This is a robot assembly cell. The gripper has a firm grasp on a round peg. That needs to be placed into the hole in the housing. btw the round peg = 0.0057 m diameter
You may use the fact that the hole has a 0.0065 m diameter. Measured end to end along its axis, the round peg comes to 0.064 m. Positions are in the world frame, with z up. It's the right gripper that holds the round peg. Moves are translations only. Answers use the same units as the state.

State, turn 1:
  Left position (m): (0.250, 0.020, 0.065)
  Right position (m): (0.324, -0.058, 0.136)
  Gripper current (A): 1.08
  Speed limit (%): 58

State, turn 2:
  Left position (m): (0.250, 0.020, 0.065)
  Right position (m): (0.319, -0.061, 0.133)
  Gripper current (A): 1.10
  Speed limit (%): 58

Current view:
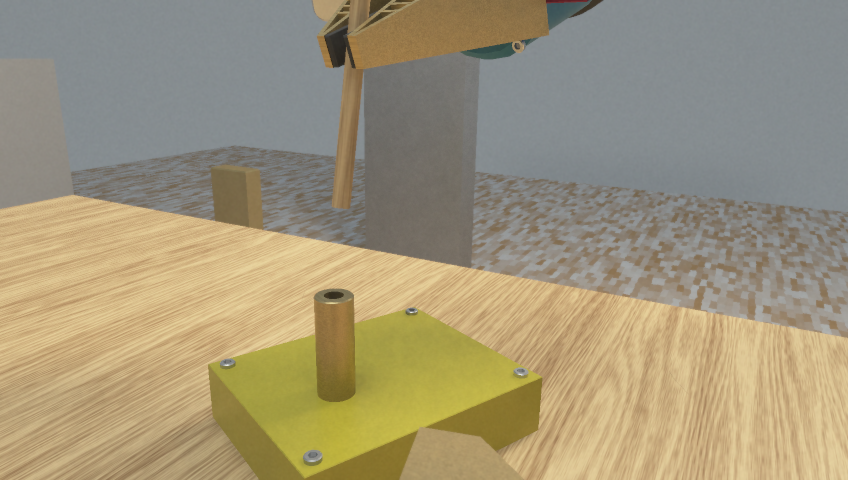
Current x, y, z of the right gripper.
(0.319, -0.061, 0.133)

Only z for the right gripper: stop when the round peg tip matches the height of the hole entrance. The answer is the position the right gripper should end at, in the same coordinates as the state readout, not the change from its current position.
(0.319, -0.061, 0.103)

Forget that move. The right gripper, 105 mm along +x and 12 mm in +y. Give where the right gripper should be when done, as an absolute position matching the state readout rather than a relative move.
(0.424, -0.049, 0.133)
